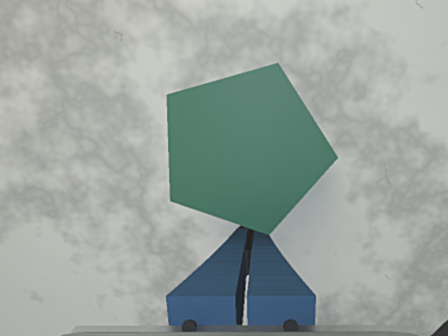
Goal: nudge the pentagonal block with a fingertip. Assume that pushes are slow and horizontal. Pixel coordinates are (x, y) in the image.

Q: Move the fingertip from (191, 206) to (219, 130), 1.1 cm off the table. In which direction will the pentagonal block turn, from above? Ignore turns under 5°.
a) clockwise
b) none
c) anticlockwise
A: a
